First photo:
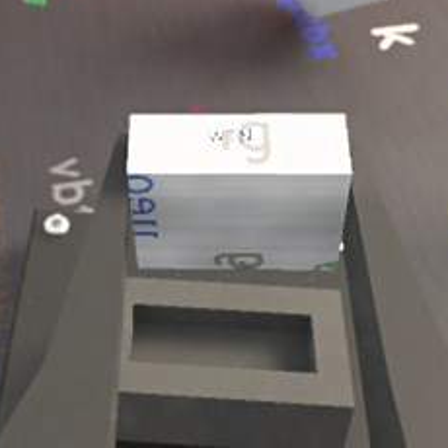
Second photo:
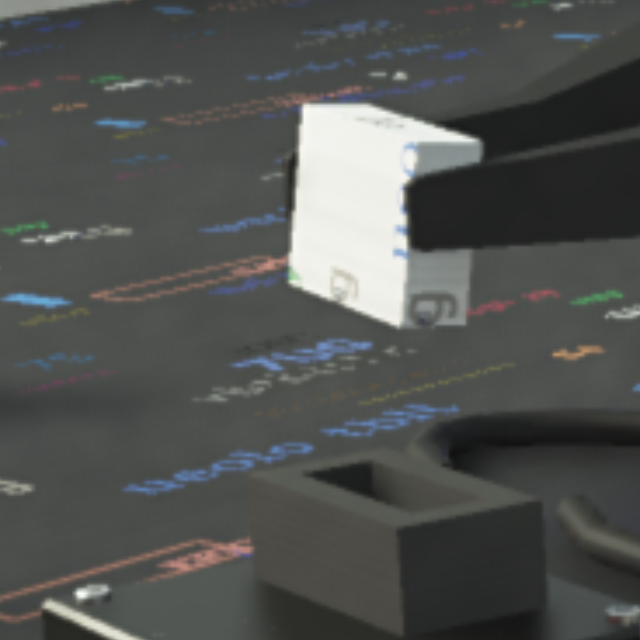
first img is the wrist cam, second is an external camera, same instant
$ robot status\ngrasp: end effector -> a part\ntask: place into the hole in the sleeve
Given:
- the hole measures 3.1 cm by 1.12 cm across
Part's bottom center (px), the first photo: (235, 240)
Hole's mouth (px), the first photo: (222, 337)
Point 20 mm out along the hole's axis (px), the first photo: (230, 261)
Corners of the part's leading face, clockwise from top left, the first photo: (141, 212), (330, 213), (336, 270), (138, 268)
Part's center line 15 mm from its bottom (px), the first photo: (236, 183)
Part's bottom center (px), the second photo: (375, 304)
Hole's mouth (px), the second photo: (391, 486)
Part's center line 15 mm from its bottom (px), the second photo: (385, 193)
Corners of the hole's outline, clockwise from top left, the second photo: (299, 473), (370, 460), (485, 499), (412, 513)
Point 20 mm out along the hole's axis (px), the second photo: (381, 341)
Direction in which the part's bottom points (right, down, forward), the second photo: [-0.09, 0.97, 0.23]
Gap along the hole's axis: 25.0 mm
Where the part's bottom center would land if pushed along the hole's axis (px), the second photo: (387, 485)
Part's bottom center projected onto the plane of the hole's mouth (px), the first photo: (225, 336)

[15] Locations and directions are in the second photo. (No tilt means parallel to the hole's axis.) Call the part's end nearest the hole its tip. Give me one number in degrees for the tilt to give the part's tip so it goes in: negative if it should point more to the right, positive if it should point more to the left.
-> -8.5°

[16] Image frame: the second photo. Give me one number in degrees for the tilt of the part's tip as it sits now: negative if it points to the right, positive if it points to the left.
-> +8.5°

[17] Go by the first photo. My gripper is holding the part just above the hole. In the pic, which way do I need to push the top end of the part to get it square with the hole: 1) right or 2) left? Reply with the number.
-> 1

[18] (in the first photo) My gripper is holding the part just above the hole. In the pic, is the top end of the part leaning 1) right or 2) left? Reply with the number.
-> 2

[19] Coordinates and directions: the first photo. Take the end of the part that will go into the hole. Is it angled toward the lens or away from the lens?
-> Away from the lens
